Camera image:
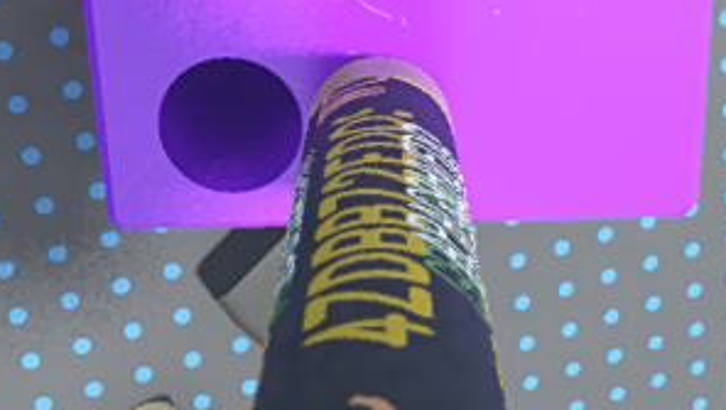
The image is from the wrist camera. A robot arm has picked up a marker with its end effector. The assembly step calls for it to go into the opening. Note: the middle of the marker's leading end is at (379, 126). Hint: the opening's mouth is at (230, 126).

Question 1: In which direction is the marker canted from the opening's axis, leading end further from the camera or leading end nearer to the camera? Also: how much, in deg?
9.9° further
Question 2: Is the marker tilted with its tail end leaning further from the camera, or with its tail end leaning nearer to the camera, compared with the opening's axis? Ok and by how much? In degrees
9.9° nearer
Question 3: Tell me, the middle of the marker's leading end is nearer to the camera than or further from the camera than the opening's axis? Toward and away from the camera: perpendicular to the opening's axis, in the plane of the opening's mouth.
nearer
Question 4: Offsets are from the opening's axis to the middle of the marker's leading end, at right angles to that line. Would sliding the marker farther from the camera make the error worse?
No
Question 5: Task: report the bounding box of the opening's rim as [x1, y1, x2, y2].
[157, 57, 302, 192]
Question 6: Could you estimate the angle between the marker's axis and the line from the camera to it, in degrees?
11.7
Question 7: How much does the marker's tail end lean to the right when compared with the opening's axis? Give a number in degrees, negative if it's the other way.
-1.3
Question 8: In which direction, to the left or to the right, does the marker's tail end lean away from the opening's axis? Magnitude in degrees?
1.3° left
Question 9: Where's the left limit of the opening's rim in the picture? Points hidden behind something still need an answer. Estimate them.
(157, 119)
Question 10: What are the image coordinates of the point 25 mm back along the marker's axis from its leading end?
(379, 173)
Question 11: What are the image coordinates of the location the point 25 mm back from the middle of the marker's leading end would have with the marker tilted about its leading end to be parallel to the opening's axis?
(380, 211)
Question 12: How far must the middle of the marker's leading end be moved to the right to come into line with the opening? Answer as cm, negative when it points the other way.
-1.82
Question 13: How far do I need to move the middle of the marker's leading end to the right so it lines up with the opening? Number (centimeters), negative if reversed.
-1.82
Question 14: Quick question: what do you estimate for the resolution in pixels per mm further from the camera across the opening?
7.6
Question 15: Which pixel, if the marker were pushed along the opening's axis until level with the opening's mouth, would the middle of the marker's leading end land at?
(379, 121)
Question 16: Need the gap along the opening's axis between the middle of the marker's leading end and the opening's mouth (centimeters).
0.15
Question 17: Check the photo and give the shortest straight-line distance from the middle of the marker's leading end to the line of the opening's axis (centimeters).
1.84
